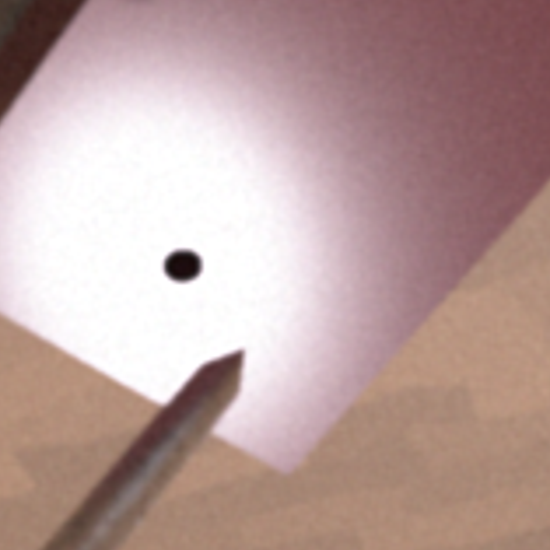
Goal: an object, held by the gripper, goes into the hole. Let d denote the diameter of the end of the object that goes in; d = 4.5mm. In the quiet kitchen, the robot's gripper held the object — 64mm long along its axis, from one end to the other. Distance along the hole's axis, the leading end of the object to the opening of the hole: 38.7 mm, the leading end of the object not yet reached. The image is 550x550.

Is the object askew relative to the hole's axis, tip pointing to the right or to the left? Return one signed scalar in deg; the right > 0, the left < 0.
27

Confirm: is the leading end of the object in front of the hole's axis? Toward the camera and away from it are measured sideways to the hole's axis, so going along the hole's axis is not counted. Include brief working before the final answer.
Tip at (243, 350), hole at (183, 265)
Gap along the axis ≈ 38.7 mm
Pushed straight in, it lands at (187, 170)
Its miss has a component of 91.2 px toward the viewer
Scale that way ≈ 7.33 px/mm
Offset = 91.2 / 7.33 = 12.4 mm
So: Yes

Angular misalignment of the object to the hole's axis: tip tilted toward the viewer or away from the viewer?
Away
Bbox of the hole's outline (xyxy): [160, 246, 205, 285]
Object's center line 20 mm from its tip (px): (161, 450)
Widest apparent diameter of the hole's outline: 45 px
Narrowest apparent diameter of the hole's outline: 39 px
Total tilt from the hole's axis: 29 deg
